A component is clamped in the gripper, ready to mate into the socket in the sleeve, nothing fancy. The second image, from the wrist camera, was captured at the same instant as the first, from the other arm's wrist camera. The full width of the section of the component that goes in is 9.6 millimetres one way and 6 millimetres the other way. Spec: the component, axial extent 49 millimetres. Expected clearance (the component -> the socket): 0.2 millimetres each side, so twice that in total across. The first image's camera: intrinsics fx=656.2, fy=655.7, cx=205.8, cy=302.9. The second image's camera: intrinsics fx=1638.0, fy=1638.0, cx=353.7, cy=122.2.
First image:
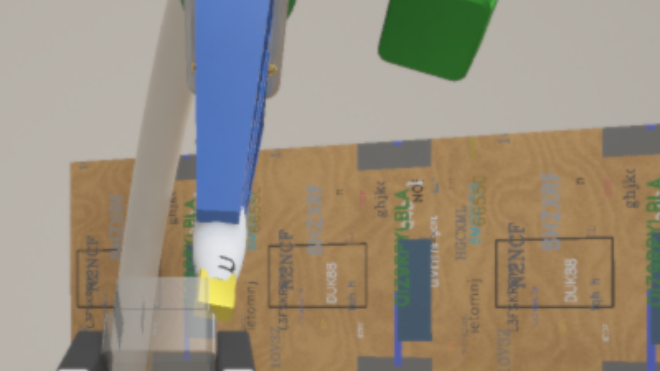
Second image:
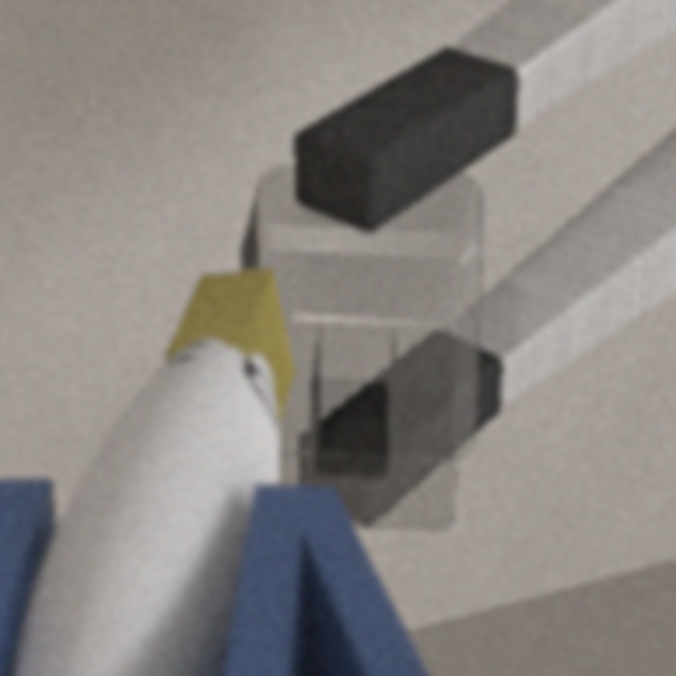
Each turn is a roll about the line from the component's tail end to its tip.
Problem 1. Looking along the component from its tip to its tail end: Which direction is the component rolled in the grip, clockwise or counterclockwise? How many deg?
10° clockwise
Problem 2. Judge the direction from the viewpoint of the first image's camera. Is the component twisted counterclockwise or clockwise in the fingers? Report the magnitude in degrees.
10° clockwise
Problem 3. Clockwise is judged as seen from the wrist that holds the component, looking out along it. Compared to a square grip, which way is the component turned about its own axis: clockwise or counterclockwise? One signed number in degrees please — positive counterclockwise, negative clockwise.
10
